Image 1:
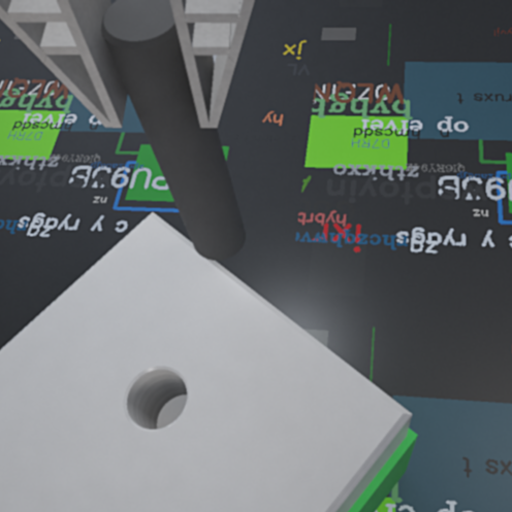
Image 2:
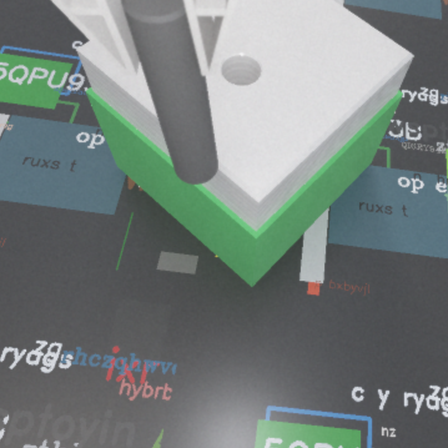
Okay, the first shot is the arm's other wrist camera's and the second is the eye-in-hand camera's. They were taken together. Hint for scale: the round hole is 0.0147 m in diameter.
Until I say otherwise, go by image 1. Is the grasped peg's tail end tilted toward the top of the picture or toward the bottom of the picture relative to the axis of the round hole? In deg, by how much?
Up, 1°
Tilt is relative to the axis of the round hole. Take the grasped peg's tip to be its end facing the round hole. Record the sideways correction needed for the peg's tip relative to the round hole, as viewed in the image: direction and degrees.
Right, 2°
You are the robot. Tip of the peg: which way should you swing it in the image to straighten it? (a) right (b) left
a
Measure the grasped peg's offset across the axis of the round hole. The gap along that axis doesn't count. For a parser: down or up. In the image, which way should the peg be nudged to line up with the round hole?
down
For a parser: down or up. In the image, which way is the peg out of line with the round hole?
up
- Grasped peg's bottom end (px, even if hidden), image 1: [219, 239]
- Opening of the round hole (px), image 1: [156, 398]
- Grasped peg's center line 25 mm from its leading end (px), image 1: [199, 181]
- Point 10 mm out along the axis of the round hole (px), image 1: [141, 385]
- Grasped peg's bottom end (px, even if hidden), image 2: [196, 166]
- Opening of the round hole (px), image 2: [241, 69]
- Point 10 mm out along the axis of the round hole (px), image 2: [241, 49]
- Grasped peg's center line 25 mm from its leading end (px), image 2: [186, 122]
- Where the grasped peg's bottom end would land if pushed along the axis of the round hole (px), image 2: [196, 167]
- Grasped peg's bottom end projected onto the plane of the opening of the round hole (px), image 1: [220, 240]
